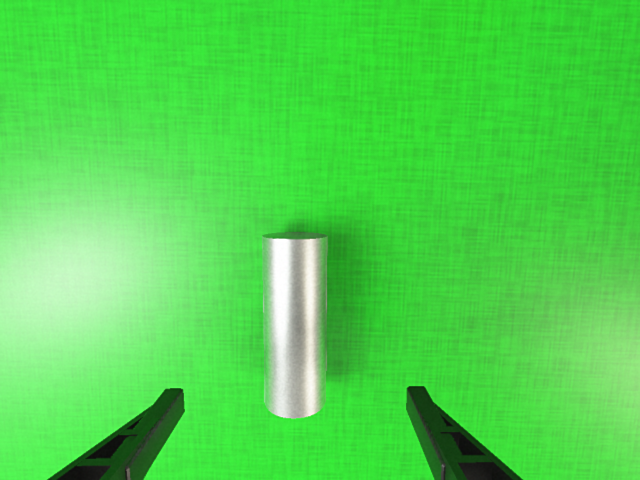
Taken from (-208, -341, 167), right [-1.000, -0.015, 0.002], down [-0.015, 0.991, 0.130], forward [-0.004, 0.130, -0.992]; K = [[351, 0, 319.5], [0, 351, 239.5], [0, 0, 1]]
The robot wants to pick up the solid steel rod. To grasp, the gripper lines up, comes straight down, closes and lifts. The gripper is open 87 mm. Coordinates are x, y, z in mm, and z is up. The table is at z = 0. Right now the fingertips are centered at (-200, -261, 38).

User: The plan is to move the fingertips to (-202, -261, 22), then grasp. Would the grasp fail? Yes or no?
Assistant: Yes

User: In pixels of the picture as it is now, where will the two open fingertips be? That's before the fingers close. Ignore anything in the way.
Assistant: (202, 379) and (401, 377)

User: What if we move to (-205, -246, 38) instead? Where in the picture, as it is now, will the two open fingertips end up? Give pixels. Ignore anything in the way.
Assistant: (198, 434) and (416, 432)
